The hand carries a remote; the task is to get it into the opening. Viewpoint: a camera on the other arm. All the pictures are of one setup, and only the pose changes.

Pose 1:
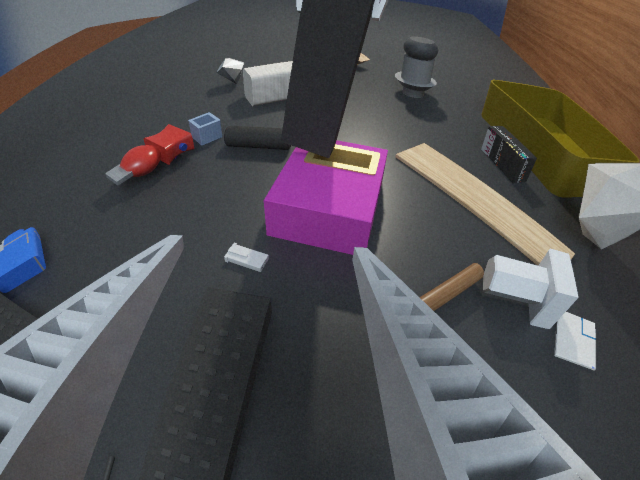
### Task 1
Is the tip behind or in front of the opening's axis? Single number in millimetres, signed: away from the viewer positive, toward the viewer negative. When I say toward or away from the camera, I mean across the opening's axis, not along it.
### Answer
6
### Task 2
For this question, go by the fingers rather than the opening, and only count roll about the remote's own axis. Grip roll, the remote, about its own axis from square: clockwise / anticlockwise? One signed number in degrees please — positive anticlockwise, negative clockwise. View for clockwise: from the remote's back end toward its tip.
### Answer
-3
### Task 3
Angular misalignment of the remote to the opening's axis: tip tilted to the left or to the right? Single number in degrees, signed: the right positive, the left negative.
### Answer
-9
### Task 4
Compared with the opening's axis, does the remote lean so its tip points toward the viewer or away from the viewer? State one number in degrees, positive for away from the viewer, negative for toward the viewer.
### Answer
7
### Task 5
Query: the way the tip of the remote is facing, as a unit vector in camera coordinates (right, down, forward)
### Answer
[-0.17, 0.57, 0.80]

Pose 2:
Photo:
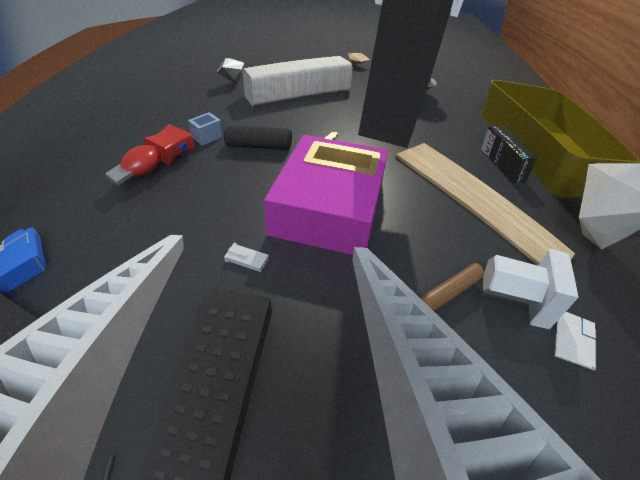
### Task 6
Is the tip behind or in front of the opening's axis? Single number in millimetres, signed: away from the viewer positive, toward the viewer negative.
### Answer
17
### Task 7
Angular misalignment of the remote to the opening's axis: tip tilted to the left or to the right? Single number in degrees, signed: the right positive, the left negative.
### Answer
-4
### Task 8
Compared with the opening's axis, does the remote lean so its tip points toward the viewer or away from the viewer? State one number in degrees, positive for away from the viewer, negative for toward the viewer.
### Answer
11
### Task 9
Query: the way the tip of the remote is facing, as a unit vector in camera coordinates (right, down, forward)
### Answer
[-0.05, 0.52, 0.85]

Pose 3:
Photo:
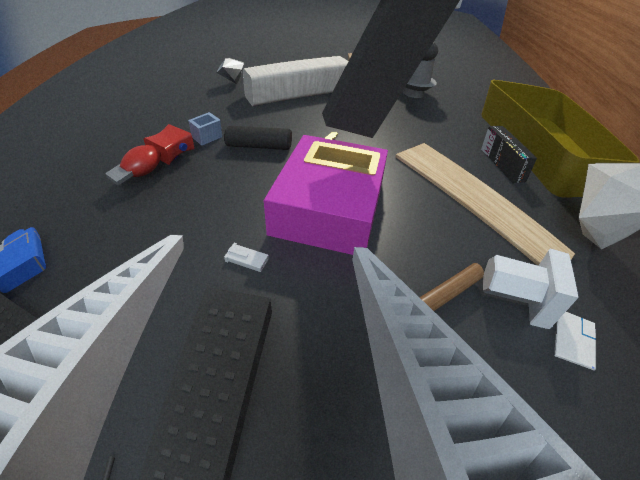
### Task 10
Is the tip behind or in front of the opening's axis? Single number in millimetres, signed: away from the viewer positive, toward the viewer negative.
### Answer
6
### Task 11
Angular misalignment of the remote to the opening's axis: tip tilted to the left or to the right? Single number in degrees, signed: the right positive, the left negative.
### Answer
-21
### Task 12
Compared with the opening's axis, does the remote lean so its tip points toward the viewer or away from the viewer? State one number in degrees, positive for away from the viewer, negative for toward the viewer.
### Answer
2
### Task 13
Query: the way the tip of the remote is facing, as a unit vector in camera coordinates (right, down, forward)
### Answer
[-0.38, 0.58, 0.72]

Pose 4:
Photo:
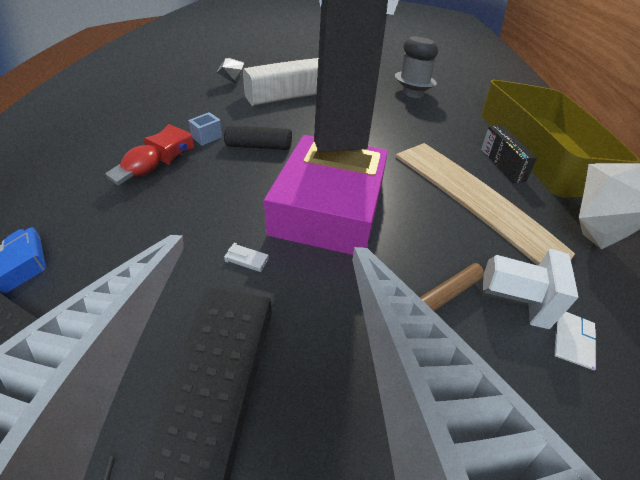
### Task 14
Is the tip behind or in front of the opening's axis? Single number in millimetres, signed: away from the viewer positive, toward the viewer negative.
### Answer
9
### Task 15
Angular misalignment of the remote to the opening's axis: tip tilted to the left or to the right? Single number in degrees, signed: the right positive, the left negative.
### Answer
-1
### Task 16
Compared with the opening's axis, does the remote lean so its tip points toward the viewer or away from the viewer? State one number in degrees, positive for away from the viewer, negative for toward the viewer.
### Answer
0
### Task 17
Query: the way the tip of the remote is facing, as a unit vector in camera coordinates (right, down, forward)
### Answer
[-0.04, 0.68, 0.73]

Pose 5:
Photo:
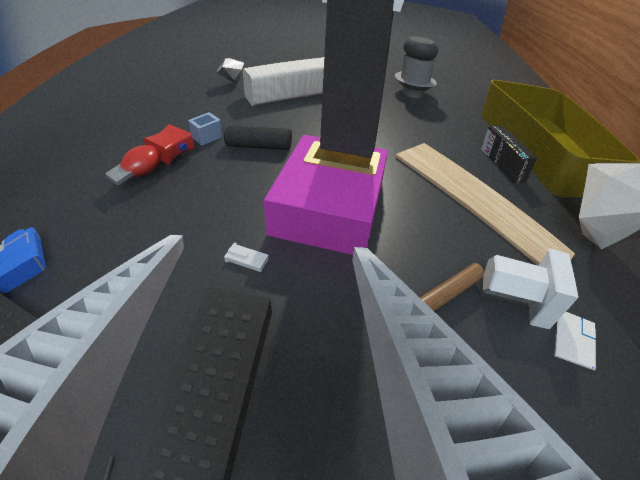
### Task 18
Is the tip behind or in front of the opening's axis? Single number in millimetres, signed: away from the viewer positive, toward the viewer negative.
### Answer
-1
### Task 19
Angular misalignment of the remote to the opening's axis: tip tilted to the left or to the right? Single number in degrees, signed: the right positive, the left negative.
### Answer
0
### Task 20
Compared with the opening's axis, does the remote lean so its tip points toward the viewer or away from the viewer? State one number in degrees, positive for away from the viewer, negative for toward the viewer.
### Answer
-1
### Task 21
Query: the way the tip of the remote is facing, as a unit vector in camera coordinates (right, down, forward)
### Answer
[-0.03, 0.69, 0.72]
